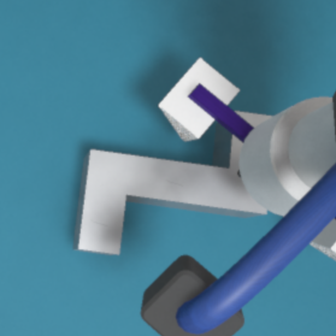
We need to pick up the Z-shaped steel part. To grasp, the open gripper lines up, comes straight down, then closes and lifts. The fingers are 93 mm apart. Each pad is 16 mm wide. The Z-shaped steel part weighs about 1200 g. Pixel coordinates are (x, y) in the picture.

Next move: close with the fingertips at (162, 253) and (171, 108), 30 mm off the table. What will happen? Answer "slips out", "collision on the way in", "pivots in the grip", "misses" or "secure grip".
secure grip
